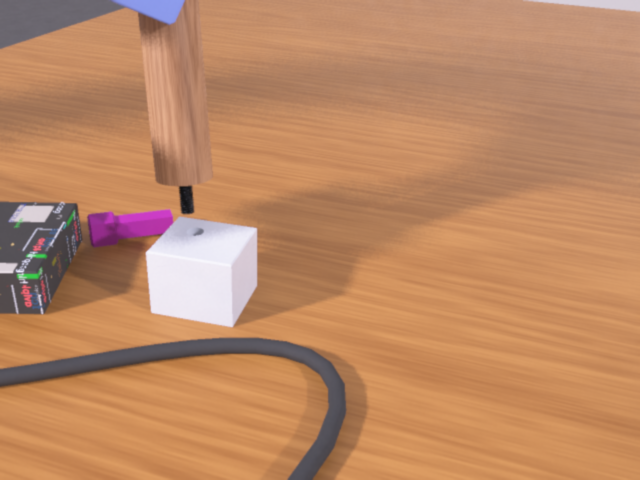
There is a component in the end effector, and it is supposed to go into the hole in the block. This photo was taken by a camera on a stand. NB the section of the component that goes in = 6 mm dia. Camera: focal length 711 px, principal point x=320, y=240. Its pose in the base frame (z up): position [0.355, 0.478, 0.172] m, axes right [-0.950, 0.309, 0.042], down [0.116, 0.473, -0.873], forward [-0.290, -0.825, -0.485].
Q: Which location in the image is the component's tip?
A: x=187, y=212
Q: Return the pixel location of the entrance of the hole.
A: x=195, y=231
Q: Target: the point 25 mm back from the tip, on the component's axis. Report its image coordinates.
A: x=182, y=155
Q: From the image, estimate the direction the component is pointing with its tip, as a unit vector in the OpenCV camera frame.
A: [0.02, 0.93, 0.37]
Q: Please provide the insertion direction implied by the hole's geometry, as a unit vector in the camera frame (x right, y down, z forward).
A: [-0.04, 0.87, 0.49]
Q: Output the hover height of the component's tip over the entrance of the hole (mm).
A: 4.1
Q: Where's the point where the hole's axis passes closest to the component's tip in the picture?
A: x=195, y=222
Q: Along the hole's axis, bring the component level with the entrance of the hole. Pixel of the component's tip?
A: x=188, y=221
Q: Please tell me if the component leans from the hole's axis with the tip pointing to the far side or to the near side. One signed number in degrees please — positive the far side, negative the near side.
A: -8
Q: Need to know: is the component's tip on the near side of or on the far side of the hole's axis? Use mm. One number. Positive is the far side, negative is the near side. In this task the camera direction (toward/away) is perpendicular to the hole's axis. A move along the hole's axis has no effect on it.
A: 9.8
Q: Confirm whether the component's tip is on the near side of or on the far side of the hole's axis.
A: far side
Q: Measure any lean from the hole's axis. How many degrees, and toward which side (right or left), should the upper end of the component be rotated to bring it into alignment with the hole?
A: 2° to the right
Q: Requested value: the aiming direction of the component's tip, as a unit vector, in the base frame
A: [-0.02, 0.15, -0.99]
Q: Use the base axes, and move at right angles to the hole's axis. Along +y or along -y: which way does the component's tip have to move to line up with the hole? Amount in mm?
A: 10.1 mm +y
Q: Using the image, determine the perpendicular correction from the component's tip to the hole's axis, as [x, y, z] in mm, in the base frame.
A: [-1.4, 10.1, 0.0]
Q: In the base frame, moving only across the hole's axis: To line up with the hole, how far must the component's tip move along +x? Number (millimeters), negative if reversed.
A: -1.4
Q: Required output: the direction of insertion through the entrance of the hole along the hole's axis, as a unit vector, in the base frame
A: [0.00, 0.00, -1.00]
